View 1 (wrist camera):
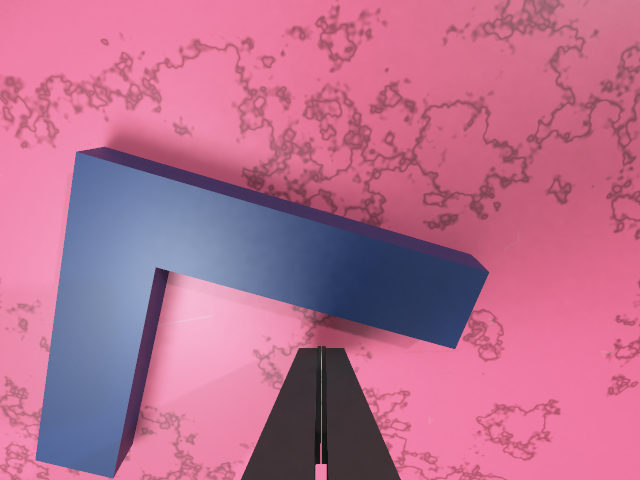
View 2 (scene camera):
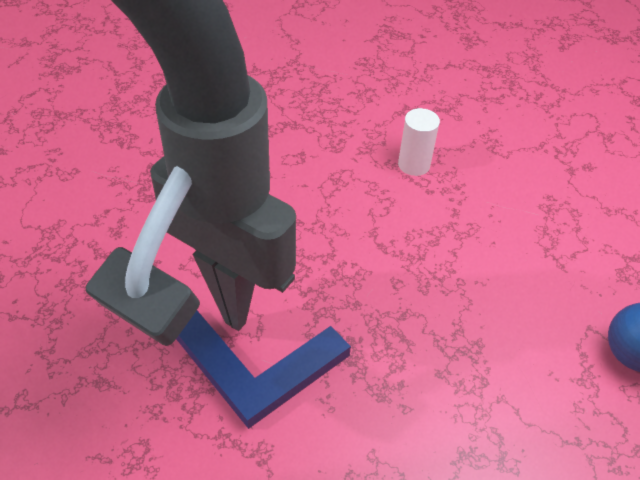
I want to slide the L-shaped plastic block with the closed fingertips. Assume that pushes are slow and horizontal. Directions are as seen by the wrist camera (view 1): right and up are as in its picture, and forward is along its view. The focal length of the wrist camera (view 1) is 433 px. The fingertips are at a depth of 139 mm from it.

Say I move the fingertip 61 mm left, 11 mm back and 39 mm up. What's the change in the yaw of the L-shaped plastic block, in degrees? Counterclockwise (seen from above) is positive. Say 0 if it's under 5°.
0
